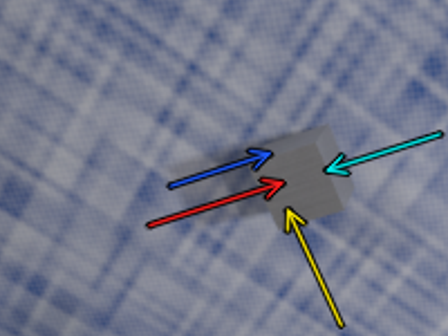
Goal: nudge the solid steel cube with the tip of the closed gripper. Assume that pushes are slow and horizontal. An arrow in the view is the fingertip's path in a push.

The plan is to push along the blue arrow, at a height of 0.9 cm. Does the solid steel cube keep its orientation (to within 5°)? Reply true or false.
false

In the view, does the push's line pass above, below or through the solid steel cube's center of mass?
Above it

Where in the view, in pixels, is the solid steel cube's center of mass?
(304, 176)

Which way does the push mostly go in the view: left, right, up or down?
right

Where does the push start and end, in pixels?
From (170, 186) to (269, 153)
